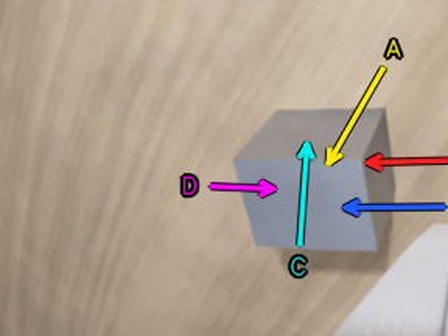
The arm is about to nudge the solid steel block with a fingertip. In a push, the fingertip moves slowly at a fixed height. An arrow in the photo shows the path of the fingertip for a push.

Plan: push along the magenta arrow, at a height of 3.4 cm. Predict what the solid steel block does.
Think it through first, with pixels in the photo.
The push goes from (211, 186) to (273, 188).
In the photo, it goes mostly right.
The center of mass is at (321, 175). Projected to the push's height, it's at (314, 189).
The push's line passes through the center of mass.
Pushing right, through the center of mass, slides it with almost no turn.
Answer: It slides along with almost no turn.
